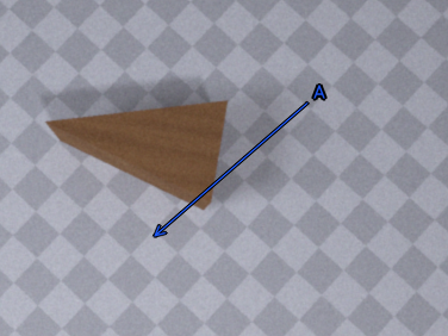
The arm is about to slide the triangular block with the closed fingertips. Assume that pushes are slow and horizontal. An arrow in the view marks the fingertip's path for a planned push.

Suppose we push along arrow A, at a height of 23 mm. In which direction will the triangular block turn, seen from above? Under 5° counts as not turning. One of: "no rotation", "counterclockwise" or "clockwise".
clockwise
